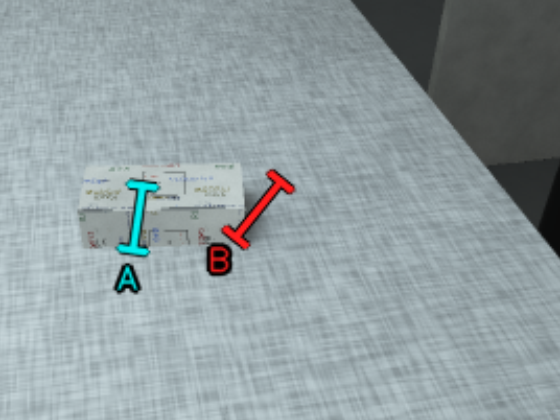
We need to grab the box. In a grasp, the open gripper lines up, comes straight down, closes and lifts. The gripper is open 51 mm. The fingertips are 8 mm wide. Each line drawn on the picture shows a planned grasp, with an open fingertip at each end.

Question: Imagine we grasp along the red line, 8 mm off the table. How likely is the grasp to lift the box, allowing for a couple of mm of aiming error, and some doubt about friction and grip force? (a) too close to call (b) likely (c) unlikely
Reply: c
